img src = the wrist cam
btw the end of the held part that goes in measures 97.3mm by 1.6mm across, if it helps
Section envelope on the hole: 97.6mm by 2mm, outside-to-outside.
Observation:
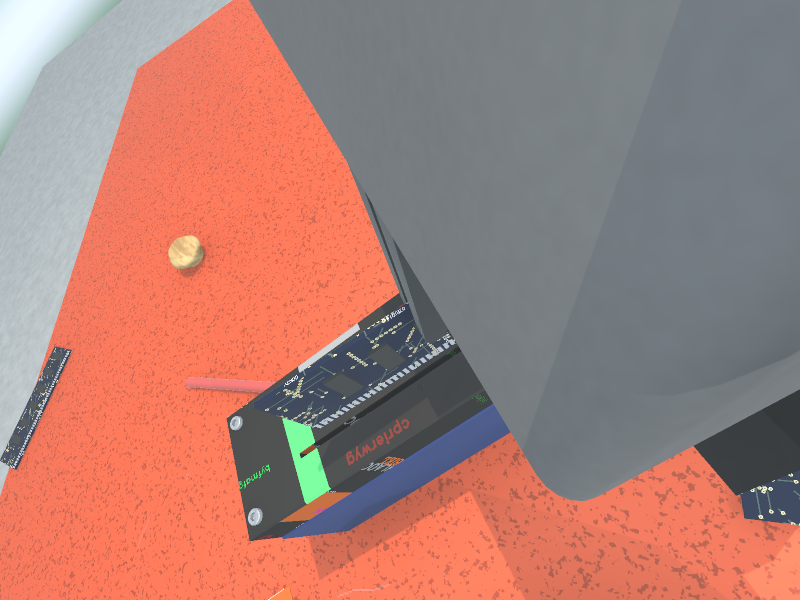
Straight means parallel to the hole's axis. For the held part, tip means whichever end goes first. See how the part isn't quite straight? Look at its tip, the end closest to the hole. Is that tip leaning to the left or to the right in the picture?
Left
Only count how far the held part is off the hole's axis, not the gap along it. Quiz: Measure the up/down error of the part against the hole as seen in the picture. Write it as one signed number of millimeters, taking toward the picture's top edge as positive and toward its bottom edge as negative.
+7 mm
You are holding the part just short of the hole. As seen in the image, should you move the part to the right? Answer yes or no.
No
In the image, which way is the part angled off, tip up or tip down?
Tip down
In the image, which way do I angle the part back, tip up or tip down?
Tip up
